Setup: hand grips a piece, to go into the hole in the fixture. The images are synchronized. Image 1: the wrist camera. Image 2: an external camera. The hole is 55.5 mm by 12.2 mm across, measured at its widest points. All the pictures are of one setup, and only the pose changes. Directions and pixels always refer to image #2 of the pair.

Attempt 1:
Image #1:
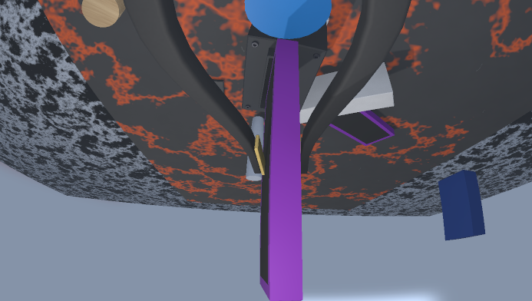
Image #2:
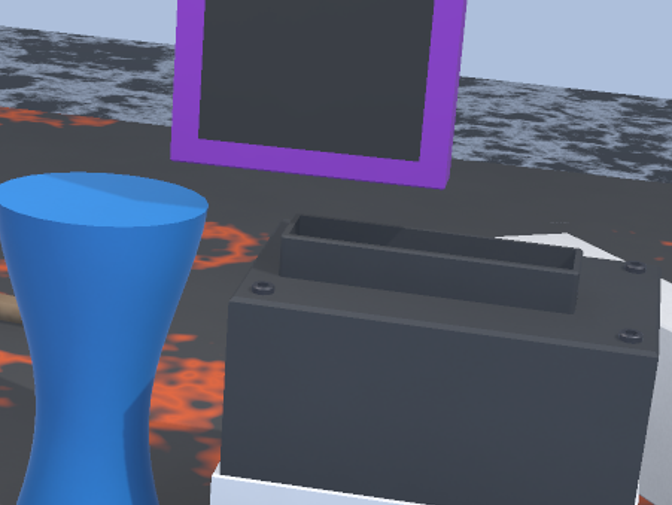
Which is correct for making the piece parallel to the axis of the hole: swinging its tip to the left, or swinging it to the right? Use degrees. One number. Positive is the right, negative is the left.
0

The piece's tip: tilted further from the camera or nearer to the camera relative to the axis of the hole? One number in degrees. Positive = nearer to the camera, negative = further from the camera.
5

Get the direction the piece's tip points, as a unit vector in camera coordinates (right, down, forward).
[-0.07, 0.93, 0.36]

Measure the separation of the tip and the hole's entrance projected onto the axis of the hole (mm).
11 mm

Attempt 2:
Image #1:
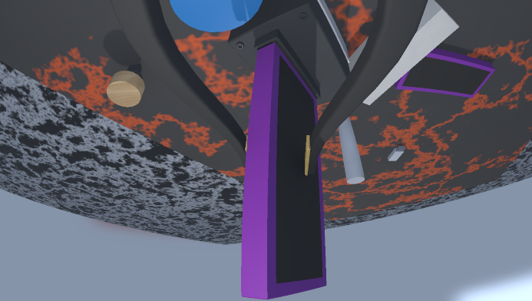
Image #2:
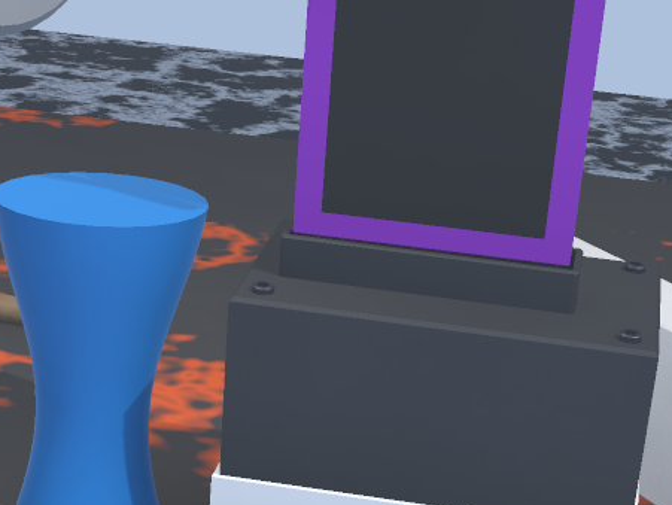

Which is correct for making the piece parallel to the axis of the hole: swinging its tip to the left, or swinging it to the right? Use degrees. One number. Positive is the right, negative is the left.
0

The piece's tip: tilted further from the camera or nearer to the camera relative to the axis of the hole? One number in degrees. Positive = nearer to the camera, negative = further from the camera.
0

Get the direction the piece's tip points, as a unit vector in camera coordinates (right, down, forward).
[-0.07, 0.90, 0.43]

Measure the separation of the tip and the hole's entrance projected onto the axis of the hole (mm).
0 mm

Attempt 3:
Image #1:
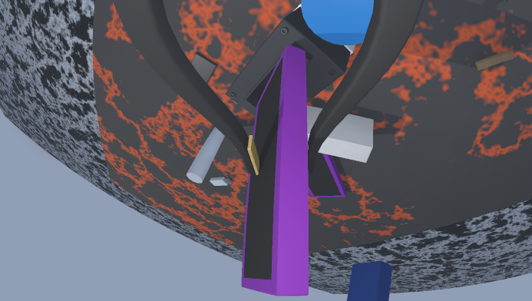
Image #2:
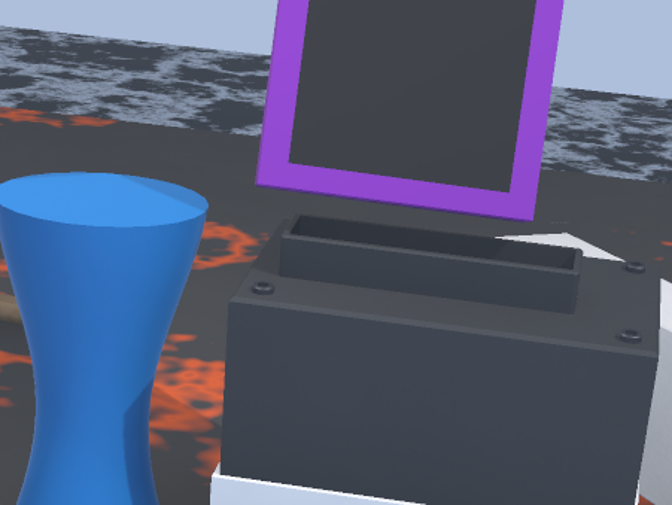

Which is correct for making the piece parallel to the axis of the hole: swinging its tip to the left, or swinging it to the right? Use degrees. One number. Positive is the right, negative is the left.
2

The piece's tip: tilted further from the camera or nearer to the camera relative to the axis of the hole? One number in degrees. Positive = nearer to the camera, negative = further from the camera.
20

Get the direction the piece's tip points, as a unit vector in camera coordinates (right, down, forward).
[-0.13, 0.99, 0.10]

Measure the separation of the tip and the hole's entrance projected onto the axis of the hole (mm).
6 mm
